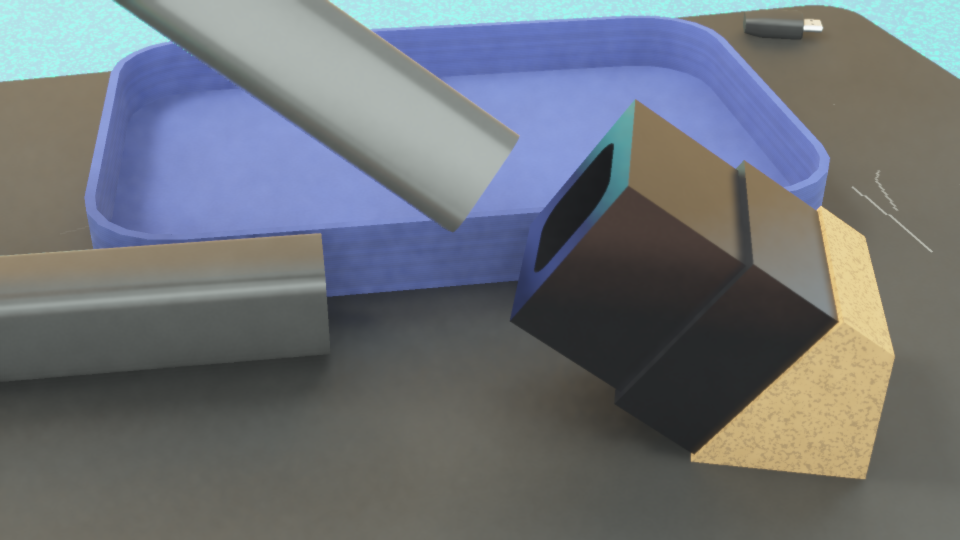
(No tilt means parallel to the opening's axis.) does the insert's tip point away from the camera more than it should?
no

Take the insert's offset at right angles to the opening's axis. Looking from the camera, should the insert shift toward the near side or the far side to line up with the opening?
Far side

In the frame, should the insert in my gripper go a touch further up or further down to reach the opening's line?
up

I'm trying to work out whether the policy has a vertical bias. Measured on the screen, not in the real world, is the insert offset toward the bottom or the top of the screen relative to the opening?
Bottom

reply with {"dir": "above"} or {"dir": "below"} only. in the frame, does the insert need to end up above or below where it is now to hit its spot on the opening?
{"dir": "above"}
